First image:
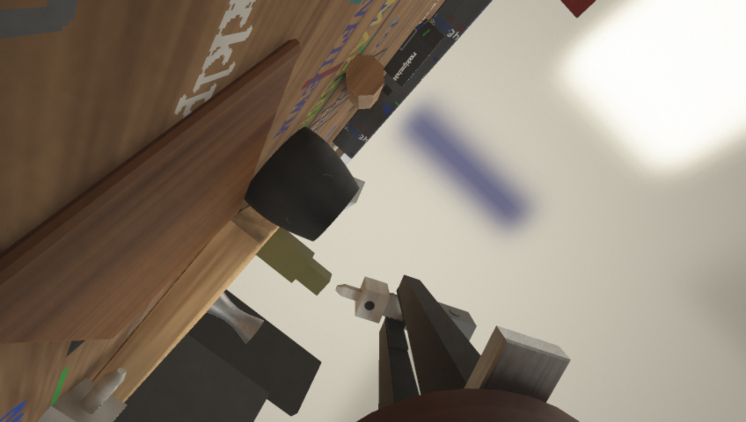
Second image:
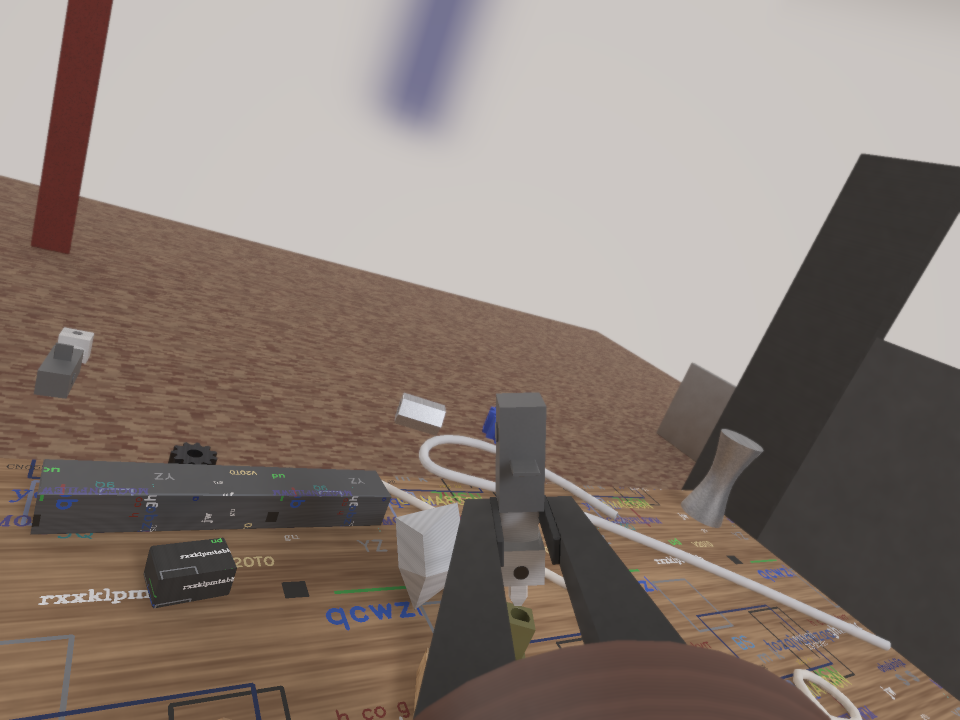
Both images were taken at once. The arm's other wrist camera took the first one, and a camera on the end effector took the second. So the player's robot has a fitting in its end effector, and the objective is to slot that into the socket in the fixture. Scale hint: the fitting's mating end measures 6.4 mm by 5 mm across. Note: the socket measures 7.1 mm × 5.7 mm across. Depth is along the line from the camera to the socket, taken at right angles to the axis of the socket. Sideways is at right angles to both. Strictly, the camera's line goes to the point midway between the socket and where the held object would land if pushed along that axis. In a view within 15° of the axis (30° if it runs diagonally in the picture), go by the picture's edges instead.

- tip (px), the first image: (336, 287)
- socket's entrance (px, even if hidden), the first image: (324, 284)
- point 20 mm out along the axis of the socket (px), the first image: (354, 308)
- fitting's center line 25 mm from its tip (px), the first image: (383, 302)
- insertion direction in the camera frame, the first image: [-0.74, -0.65, -0.15]
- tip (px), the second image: (517, 604)
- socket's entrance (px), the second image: (520, 615)
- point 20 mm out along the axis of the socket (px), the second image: (542, 568)
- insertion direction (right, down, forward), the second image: [-0.35, 0.90, 0.27]
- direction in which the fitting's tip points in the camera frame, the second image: [0.01, 0.97, 0.25]
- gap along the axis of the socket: 5.2 mm
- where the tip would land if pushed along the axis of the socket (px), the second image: (512, 616)
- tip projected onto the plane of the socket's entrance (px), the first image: (328, 281)
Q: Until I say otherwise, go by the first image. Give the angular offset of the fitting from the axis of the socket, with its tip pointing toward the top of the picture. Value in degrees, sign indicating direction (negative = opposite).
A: -20.5
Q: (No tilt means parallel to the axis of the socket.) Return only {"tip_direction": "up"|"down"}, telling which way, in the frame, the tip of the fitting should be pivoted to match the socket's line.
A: {"tip_direction": "up"}
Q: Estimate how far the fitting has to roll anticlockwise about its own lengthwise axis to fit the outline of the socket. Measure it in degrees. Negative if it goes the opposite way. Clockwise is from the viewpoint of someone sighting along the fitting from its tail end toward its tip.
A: 0.0
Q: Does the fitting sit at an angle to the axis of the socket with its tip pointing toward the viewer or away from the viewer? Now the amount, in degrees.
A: 5.3 degrees away
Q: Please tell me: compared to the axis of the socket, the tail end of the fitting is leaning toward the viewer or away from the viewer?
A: toward
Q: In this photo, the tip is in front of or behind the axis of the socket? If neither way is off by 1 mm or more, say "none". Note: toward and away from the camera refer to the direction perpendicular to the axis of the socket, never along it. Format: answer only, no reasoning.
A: in front
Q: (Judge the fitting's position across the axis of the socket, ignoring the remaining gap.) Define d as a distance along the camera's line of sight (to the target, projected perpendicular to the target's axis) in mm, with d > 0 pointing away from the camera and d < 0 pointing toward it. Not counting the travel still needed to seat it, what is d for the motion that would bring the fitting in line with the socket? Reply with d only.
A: 2.7
